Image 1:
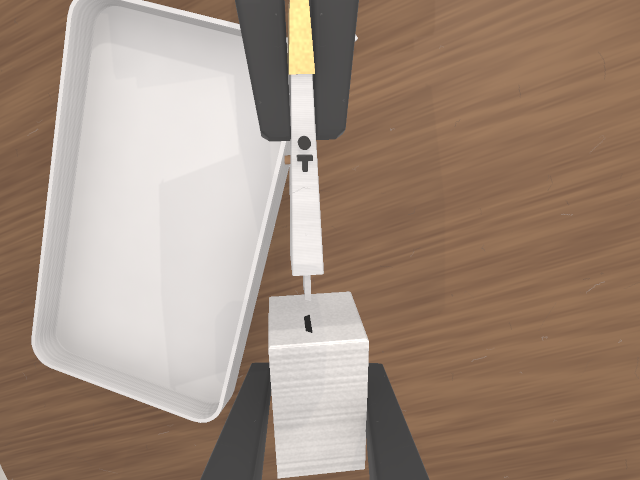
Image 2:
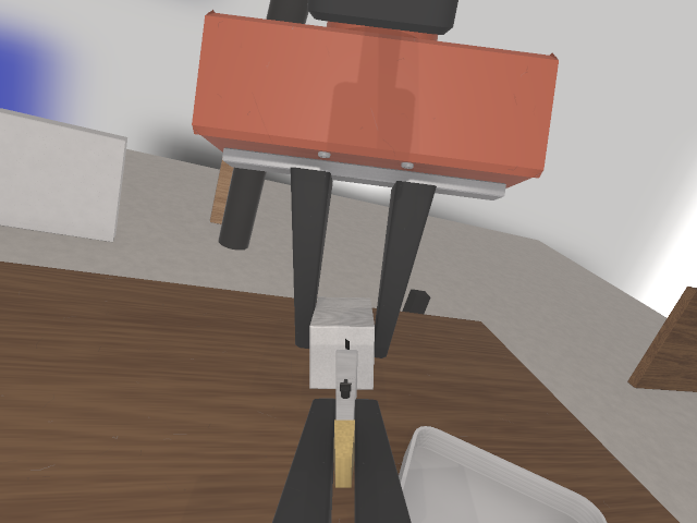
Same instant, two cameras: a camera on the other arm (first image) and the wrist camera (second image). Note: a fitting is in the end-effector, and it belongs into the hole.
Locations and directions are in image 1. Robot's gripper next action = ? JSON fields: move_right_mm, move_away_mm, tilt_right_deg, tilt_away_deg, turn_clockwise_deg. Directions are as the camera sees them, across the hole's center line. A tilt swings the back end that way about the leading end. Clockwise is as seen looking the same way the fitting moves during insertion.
{"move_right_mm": 0.0, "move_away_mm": 0.0, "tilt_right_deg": 0, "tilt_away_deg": 0, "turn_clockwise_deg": 0}
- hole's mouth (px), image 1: (307, 323)
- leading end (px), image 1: (306, 293)
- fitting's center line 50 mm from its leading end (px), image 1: (301, 96)
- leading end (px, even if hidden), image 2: (347, 358)
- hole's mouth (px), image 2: (347, 349)
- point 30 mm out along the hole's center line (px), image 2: (346, 382)
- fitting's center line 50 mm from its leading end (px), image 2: (344, 429)
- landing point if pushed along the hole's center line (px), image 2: (347, 349)
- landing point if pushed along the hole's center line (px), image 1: (307, 323)
